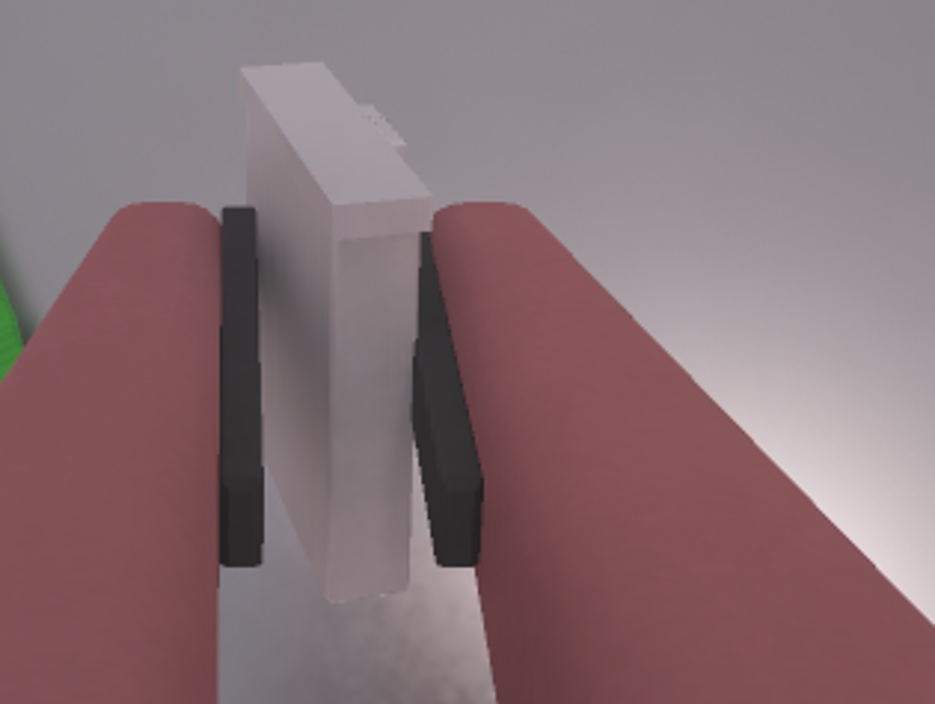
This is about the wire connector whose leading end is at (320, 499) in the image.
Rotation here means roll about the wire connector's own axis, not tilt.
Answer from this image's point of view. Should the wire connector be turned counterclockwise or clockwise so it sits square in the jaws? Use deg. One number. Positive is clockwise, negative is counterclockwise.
+13
